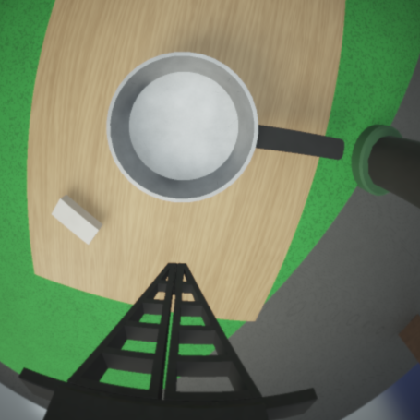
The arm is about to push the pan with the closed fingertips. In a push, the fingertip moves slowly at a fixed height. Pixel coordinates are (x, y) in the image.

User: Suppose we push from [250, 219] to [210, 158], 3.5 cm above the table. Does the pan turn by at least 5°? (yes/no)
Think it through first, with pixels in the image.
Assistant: In the image, it goes mostly up.
The center of mass is at [190, 127].
The push's line passes through the center of mass.
Pushing up, through the center of mass, slides it with almost no turn.
Answer: no
